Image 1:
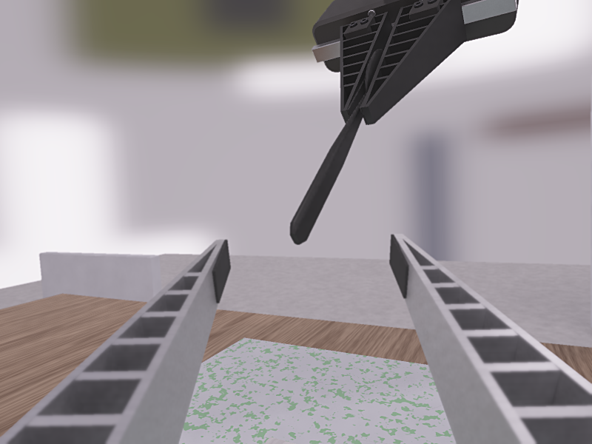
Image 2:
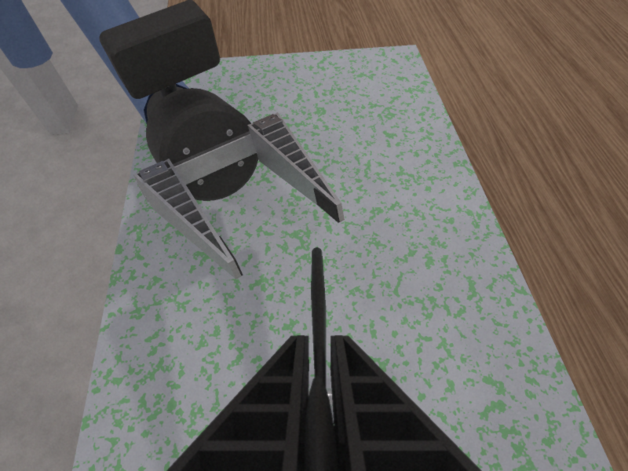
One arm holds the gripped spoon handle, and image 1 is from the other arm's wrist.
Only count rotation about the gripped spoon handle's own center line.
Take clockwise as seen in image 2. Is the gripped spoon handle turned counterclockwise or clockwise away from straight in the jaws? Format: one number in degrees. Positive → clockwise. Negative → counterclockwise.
-5.3
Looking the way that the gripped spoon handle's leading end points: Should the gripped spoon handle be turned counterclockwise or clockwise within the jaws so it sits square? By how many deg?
Clockwise, 5.3 degrees
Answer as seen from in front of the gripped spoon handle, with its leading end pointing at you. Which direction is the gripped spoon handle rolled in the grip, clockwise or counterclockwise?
Clockwise
